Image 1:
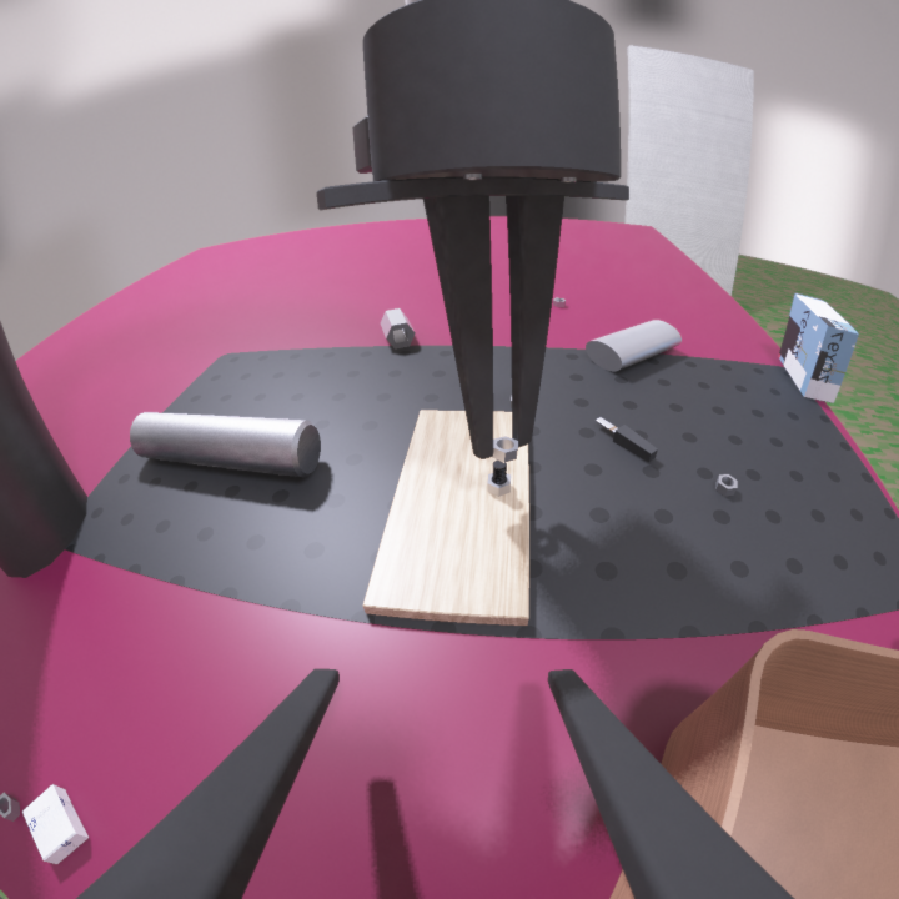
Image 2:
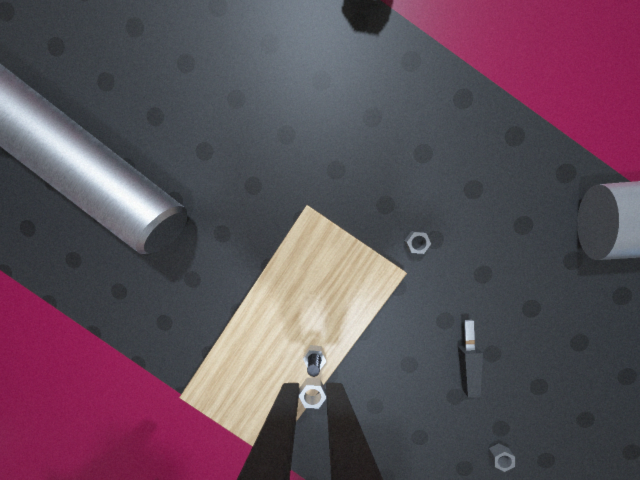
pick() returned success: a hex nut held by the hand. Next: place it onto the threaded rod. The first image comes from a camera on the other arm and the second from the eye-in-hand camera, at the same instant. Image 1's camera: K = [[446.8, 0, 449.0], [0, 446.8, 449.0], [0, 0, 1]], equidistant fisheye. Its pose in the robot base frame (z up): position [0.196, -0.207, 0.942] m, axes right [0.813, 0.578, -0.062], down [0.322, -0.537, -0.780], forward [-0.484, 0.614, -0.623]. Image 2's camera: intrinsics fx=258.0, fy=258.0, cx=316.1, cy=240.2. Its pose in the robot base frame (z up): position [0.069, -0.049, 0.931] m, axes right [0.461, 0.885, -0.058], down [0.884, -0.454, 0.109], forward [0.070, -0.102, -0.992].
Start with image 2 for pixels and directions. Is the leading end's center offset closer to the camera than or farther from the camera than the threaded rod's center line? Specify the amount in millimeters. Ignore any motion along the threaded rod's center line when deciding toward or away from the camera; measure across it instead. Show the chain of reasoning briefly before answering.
Image 2: leading end at [312, 388], threaded rod at [313, 371]
Image 1: leading end at [504, 454], threaded rod at [499, 464]
Let g be the gap along the axis, d the offset away from image 2's camera, and s the offset to the right in image 2
s ≈ 0.5 mm
In image 2 it looks 6.4 mm out along the axis: 0.55 g + 0.84 d = 6.4
In image 1 it looks 3.6 mm out along the axis: 0.76 g - 0.58 d + 0.29 s = 3.6
Solving: g = 6.9 mm, d = 3.1 mm
Final answer: Farther, 3.1 mm
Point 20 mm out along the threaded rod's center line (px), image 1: [500, 423]
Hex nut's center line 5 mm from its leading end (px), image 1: [505, 444]
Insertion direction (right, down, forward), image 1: [0.06, 0.78, 0.62]
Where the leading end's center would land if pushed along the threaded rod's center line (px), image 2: [313, 377]
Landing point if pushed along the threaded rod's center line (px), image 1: [504, 468]
